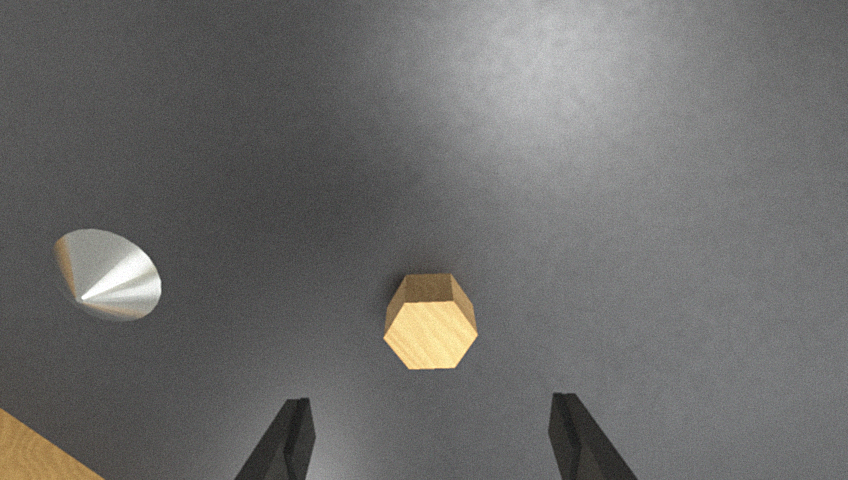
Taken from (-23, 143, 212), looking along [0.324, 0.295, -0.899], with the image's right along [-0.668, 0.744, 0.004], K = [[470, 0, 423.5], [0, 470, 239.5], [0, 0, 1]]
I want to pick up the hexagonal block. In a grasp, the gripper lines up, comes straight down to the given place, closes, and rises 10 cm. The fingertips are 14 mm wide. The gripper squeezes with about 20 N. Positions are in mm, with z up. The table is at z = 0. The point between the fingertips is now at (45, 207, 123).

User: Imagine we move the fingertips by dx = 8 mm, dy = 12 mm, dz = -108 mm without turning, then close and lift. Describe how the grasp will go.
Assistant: The fingers miss it, and close on air.
